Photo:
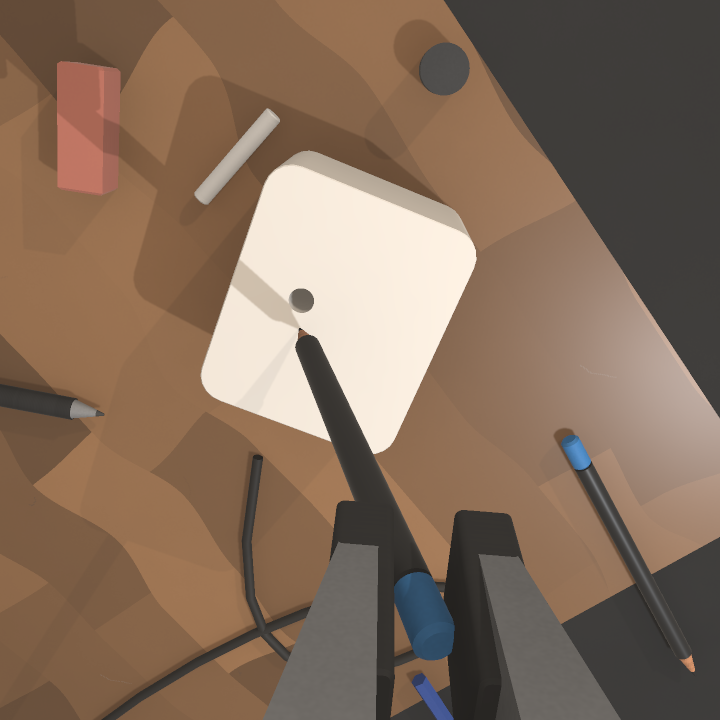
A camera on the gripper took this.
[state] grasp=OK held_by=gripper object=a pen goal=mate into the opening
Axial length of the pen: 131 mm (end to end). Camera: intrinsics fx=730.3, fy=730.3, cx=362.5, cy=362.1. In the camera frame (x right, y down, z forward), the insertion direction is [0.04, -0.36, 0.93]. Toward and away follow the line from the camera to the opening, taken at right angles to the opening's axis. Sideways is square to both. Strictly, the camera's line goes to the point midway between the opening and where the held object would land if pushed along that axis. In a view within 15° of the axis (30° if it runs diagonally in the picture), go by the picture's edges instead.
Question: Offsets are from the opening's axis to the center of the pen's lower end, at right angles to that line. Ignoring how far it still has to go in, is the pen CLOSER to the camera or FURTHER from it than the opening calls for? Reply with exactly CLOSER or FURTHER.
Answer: FURTHER
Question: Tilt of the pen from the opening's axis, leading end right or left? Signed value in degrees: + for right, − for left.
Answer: -15
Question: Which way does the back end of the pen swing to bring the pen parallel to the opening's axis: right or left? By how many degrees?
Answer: 15° left
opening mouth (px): (301, 300)
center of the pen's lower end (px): (299, 328)
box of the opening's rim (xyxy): [288, 288, 314, 312]
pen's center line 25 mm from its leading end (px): (313, 361)
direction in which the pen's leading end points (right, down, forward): [-0.23, -0.39, 0.89]
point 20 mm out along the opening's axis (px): (293, 321)
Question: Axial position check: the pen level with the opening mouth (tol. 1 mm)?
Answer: yes
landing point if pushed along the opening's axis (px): (300, 328)
